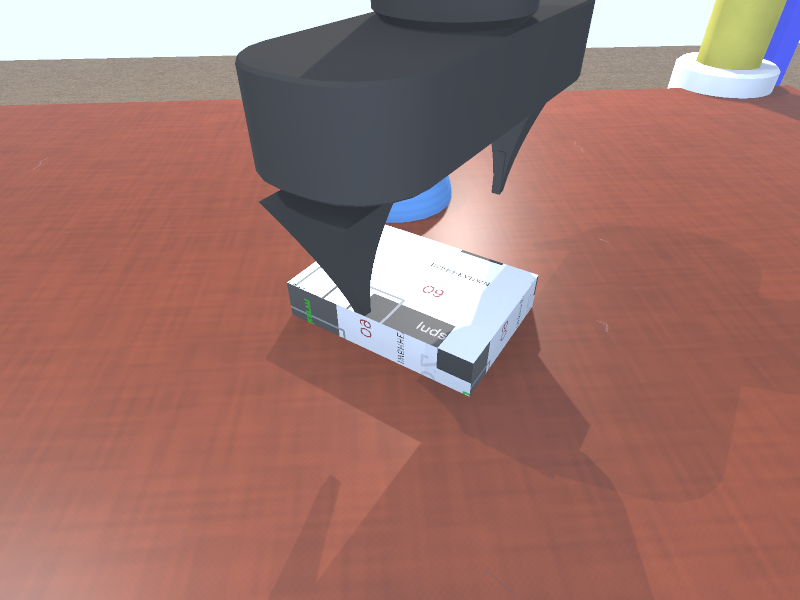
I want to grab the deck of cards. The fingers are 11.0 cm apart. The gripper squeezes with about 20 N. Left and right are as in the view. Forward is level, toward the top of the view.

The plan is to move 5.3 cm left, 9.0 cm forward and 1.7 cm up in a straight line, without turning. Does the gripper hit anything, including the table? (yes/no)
no
